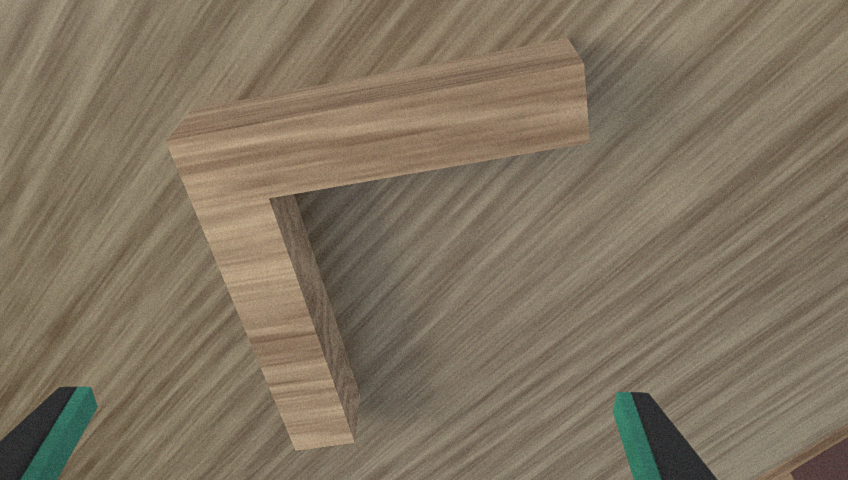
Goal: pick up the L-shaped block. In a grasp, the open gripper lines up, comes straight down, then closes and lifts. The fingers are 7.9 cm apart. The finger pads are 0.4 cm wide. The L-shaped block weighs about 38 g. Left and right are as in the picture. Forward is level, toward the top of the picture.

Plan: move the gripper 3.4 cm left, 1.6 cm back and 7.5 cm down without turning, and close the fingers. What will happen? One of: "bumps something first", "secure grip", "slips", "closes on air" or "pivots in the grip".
secure grip

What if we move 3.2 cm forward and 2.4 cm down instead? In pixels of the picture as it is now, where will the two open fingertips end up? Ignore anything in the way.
(108, 139) and (607, 144)

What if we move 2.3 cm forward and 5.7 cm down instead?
(181, 114) and (565, 118)

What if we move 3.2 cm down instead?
(164, 276) and (575, 280)

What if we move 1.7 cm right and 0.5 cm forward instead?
(204, 372) and (734, 377)
